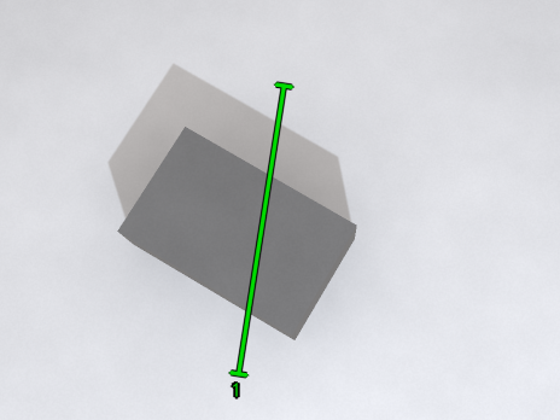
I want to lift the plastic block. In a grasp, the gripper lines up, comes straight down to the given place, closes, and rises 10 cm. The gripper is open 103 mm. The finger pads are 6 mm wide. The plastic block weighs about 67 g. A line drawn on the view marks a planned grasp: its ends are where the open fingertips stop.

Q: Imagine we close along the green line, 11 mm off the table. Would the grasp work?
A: Yes
